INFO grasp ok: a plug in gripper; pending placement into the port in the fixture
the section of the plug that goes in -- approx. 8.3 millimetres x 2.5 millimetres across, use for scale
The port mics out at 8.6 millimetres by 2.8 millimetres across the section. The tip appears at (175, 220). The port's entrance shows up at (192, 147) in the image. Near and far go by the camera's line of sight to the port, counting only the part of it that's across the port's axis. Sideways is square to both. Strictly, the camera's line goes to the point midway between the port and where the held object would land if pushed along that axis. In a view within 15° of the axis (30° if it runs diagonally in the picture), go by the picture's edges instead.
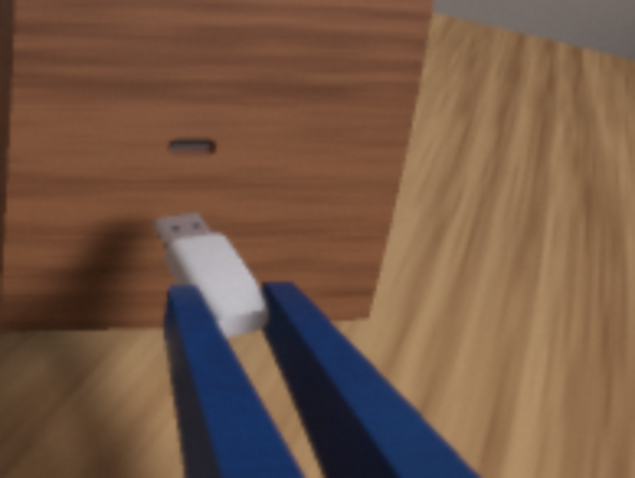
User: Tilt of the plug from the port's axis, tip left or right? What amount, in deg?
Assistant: 4 degrees left

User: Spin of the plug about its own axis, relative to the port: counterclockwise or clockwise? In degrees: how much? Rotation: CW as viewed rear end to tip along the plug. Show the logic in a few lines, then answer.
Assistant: Across its tip, its midline runs from (152, 224) to (199, 217)
Matched to the port, that would run from (152, 224) to (199, 217)
So it's rolled about 0°
Answer: 0 degrees

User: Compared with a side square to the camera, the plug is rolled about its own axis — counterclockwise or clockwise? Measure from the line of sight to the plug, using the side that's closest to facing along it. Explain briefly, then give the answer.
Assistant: Across its tip, its midline runs from (152, 224) to (199, 217)
Square to the camera, that would run from (154, 235) to (197, 206)
So it's rolled about 35° clockwise
Answer: Clockwise

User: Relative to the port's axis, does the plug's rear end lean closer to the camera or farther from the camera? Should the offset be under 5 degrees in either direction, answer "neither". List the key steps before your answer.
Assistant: If it were straight, the plug would be seen about 32° from end-on
It's seen about 46° from end-on
Its rear end leans 46 - 32 = 14° farther from the camera, so its tip points closer to the camera
Answer: Farther

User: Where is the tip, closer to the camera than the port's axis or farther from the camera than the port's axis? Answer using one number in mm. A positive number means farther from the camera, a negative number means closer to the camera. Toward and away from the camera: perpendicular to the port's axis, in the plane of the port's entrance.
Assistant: 3.9

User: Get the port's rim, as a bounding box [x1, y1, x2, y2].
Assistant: [167, 139, 216, 155]

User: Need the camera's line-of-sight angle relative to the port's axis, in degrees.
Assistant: 29

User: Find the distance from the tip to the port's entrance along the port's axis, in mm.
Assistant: 11.1

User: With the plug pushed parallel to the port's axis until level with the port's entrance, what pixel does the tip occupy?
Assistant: (160, 189)
